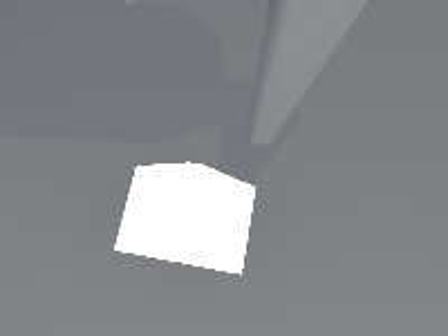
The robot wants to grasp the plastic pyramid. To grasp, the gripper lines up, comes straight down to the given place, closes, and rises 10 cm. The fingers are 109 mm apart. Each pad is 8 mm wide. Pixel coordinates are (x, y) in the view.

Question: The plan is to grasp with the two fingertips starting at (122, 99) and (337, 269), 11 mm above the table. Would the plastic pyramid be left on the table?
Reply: Yes.
